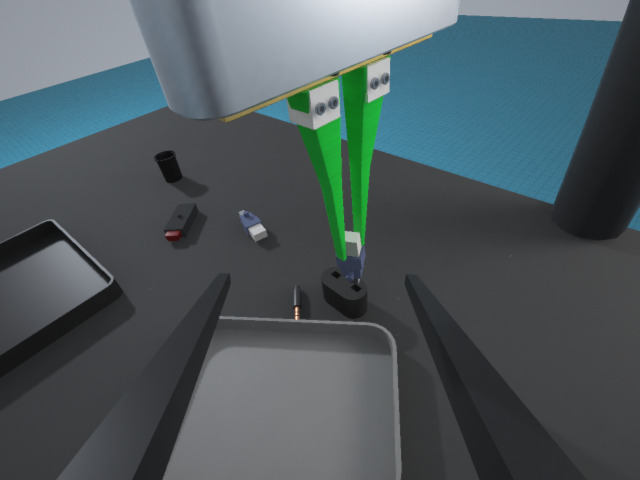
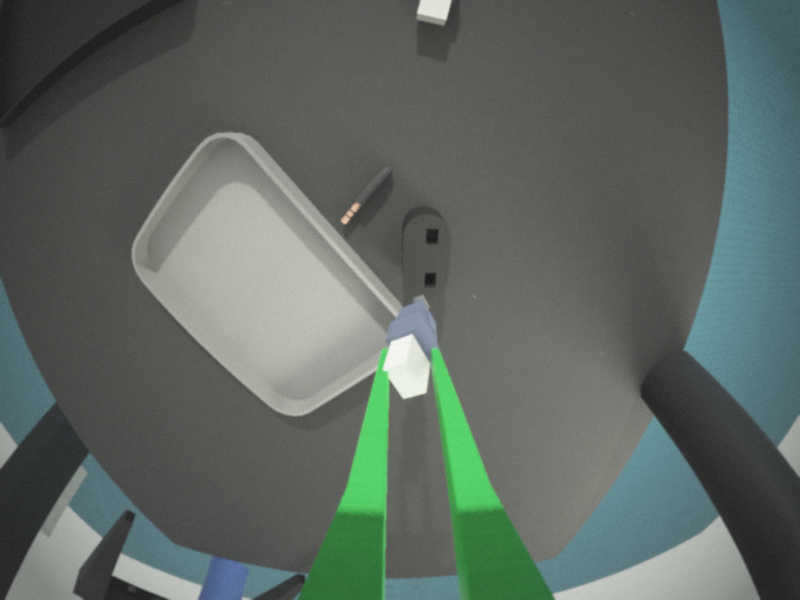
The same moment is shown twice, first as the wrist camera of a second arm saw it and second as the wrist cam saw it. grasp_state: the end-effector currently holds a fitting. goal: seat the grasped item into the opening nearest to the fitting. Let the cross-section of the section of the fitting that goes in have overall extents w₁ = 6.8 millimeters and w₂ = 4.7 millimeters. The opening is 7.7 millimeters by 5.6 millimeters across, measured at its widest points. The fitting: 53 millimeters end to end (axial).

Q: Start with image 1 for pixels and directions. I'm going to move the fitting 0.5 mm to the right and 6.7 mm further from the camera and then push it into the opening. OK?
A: No. Tilt the fitting's rear end 4° to the right and 10° further from the camera, pivoting on its leading end. Twist it 29° clockwise, as seen from its rear end. Then make that move, and guide it straight in.
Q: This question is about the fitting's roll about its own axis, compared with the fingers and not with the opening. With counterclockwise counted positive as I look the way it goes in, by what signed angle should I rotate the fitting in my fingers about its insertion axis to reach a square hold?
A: -29°
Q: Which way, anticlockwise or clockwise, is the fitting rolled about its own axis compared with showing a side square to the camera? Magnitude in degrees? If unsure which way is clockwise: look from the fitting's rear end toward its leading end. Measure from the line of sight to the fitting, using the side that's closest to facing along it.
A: Unclear from this view: somewhere between 28° clockwise and 9° anticlockwise. A closer look or another angle would help.
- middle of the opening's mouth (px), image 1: [356, 288]
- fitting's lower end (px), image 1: [355, 280]
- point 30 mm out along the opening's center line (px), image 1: [354, 261]
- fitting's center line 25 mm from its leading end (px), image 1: [351, 261]
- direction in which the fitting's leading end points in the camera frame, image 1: [0.17, 0.63, 0.76]
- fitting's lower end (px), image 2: [421, 302]
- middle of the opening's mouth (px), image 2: [430, 280]
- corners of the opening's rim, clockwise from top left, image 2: [424, 273], [436, 273], [435, 287], [424, 287]
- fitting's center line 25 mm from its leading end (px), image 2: [415, 333]
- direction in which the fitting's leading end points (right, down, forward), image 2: [0.16, -0.48, 0.86]
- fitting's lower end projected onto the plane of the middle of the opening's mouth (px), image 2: [419, 288]
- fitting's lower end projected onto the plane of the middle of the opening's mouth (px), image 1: [355, 294]
